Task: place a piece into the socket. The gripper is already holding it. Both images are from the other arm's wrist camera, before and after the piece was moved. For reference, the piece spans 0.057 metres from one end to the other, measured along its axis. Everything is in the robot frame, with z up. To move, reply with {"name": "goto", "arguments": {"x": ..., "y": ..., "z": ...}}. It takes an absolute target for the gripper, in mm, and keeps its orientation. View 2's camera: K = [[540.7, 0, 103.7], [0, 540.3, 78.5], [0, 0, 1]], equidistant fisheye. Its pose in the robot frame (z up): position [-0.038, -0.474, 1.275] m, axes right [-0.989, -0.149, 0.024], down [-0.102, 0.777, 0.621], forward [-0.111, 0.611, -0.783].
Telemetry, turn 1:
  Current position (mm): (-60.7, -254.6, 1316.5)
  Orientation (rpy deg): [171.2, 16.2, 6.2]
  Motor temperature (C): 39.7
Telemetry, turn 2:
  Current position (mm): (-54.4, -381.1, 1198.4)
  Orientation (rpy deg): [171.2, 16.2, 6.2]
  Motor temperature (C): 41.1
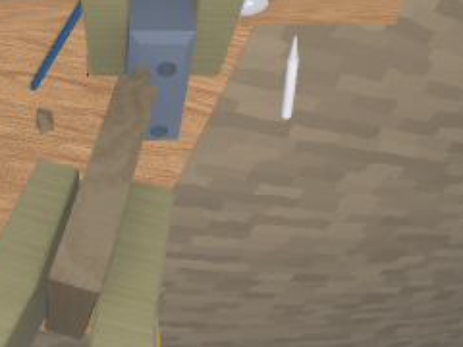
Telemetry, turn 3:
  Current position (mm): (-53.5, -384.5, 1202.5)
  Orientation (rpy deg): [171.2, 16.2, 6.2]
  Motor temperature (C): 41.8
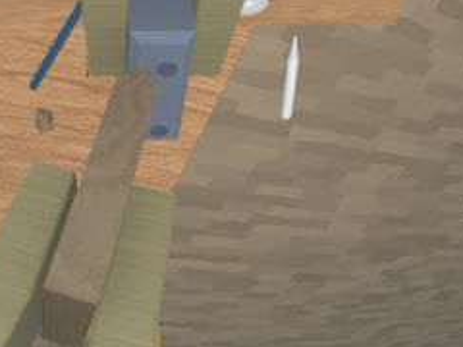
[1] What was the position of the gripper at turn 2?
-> (-54.4, -381.1, 1198.4)
